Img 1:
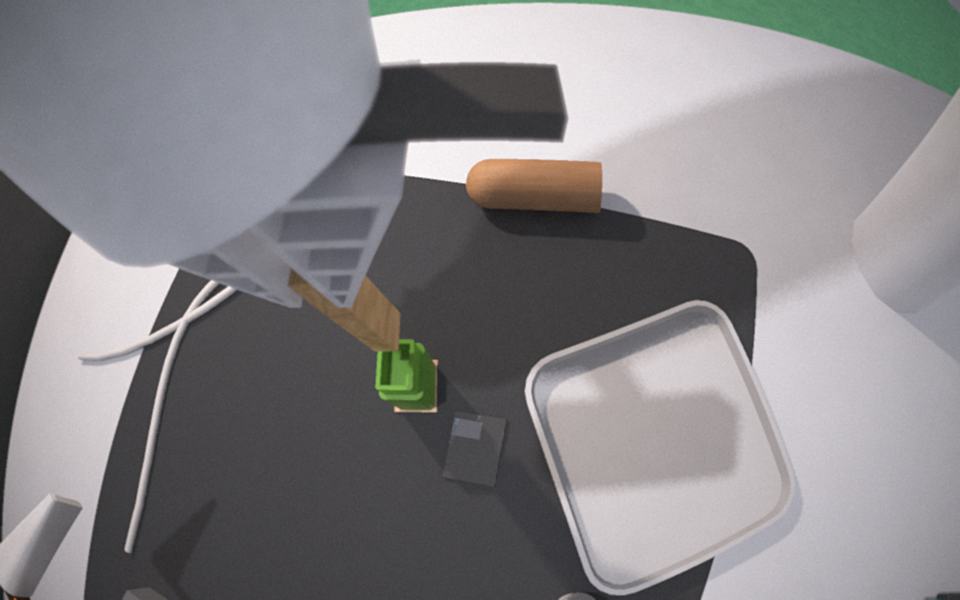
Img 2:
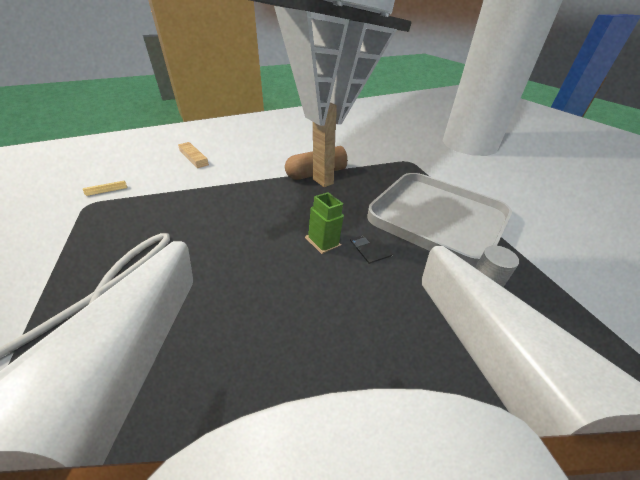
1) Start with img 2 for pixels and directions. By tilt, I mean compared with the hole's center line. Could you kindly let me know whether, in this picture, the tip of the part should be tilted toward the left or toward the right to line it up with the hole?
The tip should be tilted toward the left.
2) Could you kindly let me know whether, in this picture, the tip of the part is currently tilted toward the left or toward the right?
The tip is tilted toward the right.
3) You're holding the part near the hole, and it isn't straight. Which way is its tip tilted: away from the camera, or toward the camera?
away
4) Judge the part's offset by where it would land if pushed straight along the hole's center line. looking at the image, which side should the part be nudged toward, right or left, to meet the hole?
right
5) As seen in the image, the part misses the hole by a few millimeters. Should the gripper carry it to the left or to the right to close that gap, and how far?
To the right, 6.0 mm
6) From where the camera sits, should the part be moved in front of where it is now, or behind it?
in front
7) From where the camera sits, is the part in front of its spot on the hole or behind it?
behind
